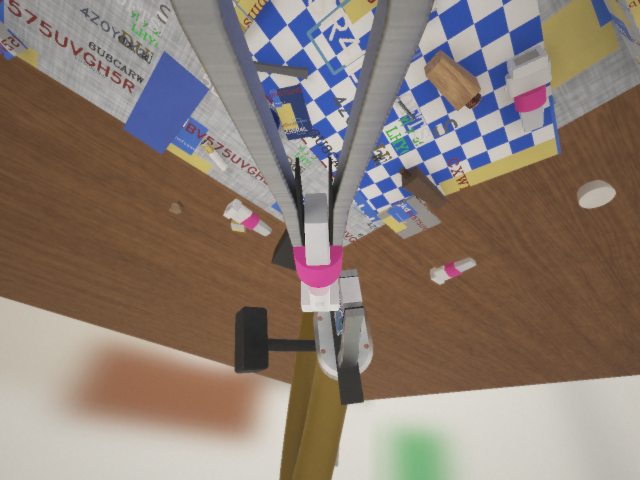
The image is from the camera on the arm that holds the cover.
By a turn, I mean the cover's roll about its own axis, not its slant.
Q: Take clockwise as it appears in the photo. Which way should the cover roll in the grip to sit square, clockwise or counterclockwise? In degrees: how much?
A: 0°
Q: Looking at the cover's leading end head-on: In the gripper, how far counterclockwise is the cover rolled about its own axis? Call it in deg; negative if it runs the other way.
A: 0
